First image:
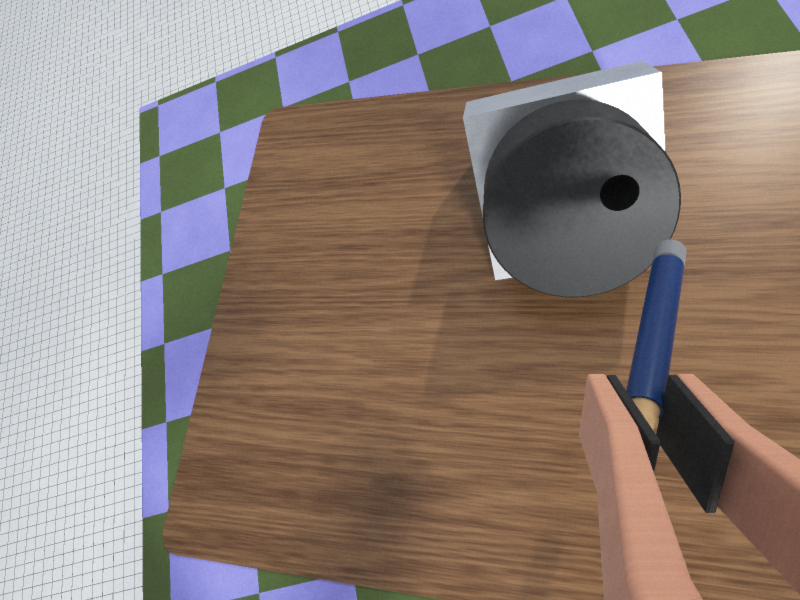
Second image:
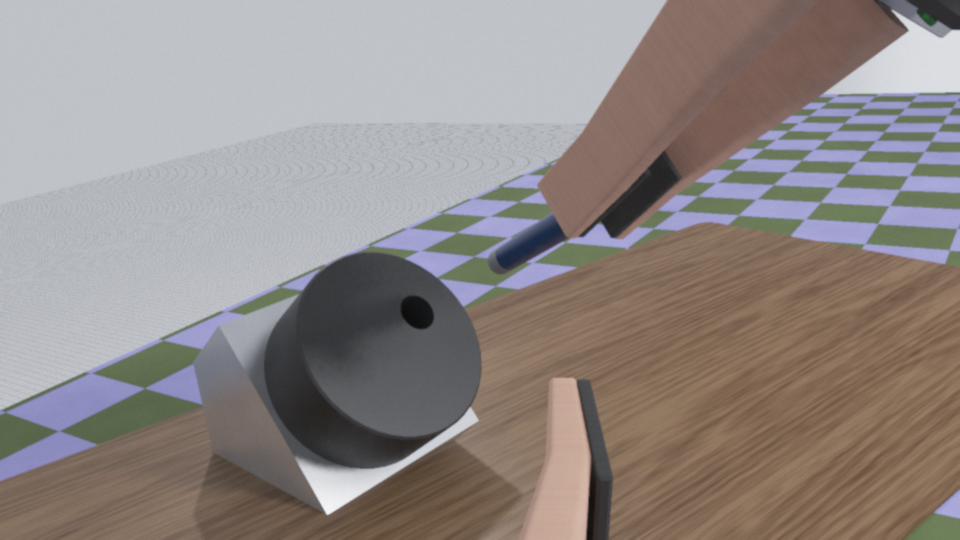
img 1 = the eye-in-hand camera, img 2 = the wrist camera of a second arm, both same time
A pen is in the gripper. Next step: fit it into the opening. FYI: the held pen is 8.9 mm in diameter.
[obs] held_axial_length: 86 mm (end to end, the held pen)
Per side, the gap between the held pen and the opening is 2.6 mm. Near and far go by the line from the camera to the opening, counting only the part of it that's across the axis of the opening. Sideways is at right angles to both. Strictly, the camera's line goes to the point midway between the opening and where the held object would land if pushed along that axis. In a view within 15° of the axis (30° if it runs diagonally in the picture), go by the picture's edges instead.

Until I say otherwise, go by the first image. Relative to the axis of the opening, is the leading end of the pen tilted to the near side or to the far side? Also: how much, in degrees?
Near side, 1.3°
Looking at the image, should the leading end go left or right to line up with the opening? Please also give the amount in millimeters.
Left, 4.7 mm
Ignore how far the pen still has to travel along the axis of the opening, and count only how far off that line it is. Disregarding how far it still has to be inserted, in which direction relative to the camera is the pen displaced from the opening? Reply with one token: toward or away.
away
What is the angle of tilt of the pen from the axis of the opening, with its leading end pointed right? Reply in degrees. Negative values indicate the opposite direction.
21.3
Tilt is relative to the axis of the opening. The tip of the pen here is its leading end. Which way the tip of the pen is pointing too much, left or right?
It points too much to the right.
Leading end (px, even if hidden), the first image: [670, 249]
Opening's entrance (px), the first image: [619, 193]
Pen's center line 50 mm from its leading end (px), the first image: [650, 364]
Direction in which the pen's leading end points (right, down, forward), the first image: [0.41, -0.64, 0.65]
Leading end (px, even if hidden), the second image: [498, 262]
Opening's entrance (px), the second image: [417, 312]
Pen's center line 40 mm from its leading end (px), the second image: [548, 232]
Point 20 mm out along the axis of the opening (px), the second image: [443, 287]
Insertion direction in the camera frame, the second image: [-0.52, 0.47, 0.71]
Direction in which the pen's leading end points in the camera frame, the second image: [-0.35, 0.21, 0.91]
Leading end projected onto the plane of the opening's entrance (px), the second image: [438, 317]
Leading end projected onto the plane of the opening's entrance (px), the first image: [640, 202]
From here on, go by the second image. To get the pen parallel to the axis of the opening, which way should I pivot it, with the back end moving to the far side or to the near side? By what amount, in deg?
Far side, 20.9°
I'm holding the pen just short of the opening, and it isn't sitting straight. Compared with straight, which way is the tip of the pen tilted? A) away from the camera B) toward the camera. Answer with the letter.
A
